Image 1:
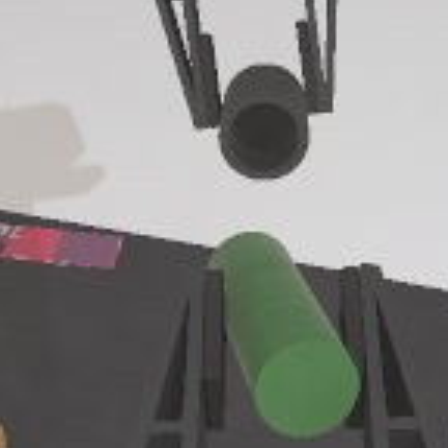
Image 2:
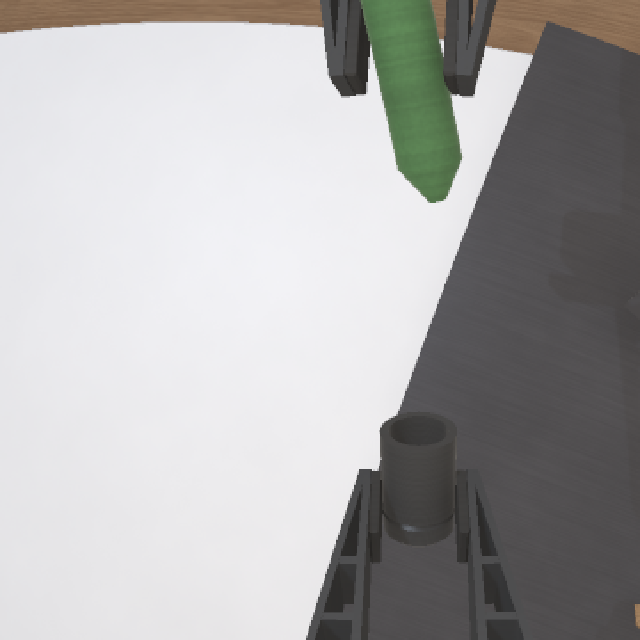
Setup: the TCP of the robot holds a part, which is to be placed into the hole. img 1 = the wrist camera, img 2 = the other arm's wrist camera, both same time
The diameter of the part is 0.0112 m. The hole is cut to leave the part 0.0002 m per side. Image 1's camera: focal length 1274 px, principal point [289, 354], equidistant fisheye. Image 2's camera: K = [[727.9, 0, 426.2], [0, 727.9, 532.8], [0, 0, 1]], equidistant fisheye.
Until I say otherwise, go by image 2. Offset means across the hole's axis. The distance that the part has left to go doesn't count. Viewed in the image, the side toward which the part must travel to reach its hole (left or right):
Left
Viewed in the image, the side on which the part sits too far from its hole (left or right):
Right
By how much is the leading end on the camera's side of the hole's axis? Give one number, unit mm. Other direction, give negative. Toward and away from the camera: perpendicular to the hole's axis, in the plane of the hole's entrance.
-4
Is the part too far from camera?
Yes
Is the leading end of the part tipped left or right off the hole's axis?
right
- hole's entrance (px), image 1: [263, 137]
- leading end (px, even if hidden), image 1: [240, 254]
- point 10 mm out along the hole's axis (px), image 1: [263, 153]
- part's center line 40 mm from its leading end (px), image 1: [305, 385]
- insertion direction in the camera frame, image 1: [-0.01, -0.42, 0.91]
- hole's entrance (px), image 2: [418, 430]
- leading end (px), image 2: [437, 200]
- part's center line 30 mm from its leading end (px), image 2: [403, 33]
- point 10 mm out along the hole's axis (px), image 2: [418, 384]
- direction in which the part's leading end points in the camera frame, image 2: [0.19, 0.79, 0.59]
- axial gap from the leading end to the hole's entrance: 44 mm
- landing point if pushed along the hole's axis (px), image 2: [435, 421]
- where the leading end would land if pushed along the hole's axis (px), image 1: [247, 160]
